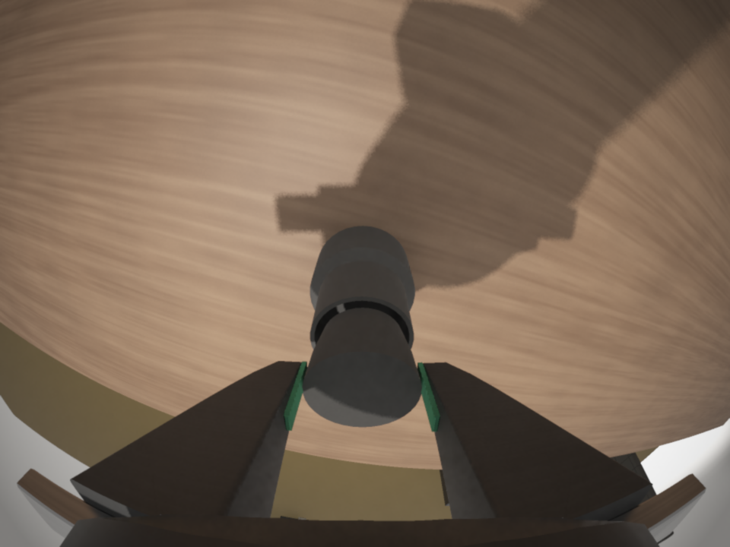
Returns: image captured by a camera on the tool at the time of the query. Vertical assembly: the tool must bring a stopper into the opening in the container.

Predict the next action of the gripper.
It's lined up and straight, so guide it straight in.
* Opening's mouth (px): (361, 340)
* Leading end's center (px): (362, 340)
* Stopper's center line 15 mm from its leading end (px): (362, 372)
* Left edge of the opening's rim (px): (314, 339)
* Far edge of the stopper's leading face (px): (362, 368)
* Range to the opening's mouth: 10.7 cm
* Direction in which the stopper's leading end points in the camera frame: [0.00, -0.47, 0.88]
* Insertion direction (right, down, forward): [0.00, -0.47, 0.88]
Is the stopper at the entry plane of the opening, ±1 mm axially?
Yes
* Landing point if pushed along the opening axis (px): (362, 340)
